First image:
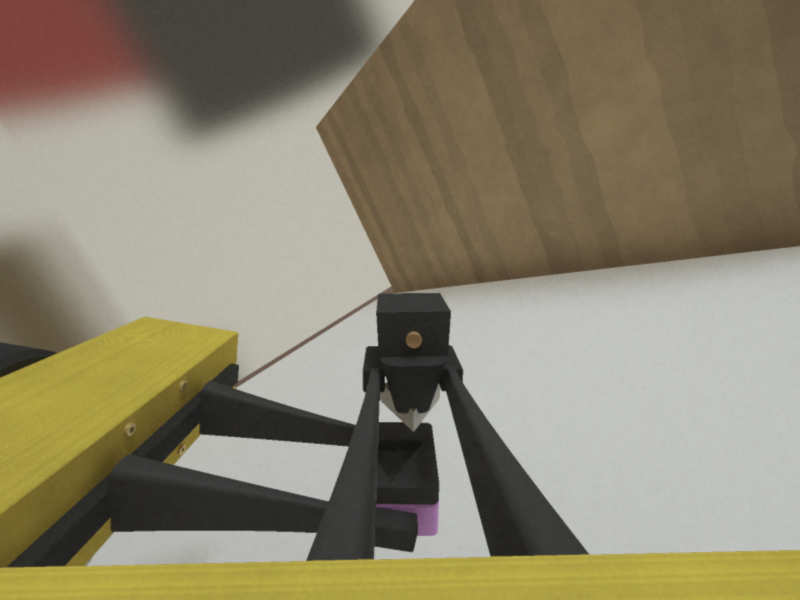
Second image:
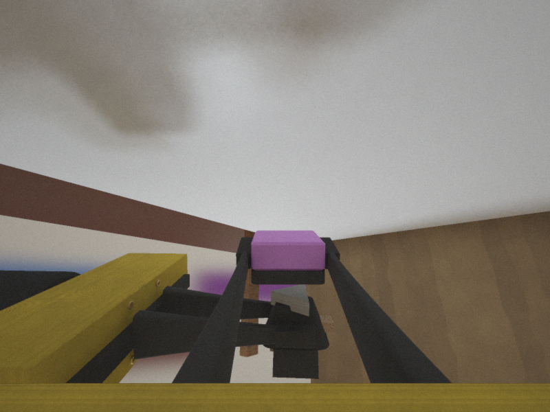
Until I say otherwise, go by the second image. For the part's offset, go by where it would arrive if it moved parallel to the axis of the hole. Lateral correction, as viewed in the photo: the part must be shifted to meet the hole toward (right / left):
Left

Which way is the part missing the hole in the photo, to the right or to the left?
It's missing it to the right.

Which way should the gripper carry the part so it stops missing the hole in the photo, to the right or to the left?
It should carry it to the left.

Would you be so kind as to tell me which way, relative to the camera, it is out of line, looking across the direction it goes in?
Away from the camera
